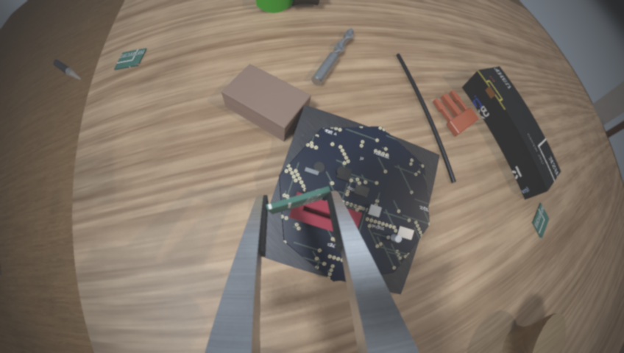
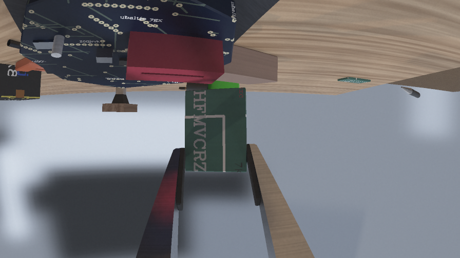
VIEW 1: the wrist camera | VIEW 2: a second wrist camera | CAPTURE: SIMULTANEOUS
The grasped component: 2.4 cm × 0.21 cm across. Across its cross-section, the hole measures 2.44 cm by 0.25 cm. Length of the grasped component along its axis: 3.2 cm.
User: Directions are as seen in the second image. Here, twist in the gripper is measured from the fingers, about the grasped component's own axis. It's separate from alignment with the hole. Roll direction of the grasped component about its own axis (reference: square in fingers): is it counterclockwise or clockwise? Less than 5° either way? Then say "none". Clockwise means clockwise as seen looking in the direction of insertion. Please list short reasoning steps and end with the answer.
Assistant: Across its leading end, its midline runs from (186, 91) to (245, 87)
Square in the fingers, that would run from (184, 89) to (245, 89)
So it's rolled about 14° counterclockwise
Final answer: Counterclockwise

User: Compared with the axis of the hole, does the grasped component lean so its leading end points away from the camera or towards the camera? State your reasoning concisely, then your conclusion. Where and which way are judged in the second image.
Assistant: If it were straight, the grasped component would be seen about 73° from end-on
It's seen about 78° from end-on
Its back end leans 78 - 73 = 5° away from the camera, so its leading end points towards the camera
Final answer: Towards

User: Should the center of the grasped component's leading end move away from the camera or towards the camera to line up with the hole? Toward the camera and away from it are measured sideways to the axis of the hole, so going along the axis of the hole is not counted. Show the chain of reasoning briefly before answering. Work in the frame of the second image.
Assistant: Leading end at (215, 89), hole at (173, 75)
Gap along the axis ≈ 4.5 mm
Pushed straight in, it lands at (214, 78)
Its miss has a component of 4.3 px away from the camera
Scale that way ≈ 0.87 px/mm
Offset = 4.3 / 0.87 = 4.9 mm
Final answer: Towards

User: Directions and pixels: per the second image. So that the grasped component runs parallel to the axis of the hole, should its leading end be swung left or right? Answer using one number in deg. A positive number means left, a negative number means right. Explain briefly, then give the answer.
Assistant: Leading end at (215, 89)
30 mm back along its center line: (215, 166)
If it were straight, that would be at (219, 166)
The difference has a component of 3.7 px left
At about 2.63 px/mm, that's 3.7 / 2.63 = 1.4 mm
Its back end leans asin(1.4 / 30) = 3° that way, so its leading end points right
Final answer: 3

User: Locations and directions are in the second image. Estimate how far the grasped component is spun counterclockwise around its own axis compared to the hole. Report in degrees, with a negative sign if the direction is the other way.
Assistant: 35

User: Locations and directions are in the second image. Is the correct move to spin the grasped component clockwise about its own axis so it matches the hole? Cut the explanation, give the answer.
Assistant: Yes
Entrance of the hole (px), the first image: (326, 215)
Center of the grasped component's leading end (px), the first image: (295, 205)
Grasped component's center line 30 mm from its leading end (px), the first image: (298, 198)
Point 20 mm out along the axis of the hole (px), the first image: (331, 216)
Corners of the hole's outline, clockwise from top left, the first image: (304, 205), (349, 220), (347, 224), (302, 210)
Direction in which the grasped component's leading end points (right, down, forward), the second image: [-0.01, -1.00, 0.06]
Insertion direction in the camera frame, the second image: [-0.06, -0.99, 0.13]
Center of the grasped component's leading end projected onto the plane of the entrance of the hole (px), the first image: (295, 205)

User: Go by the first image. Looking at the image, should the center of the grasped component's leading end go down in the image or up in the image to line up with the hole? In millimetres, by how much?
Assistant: Down, 5.1 mm

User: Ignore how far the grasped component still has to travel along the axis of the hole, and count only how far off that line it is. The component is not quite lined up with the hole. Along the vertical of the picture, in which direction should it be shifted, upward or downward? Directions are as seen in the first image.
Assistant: Downward
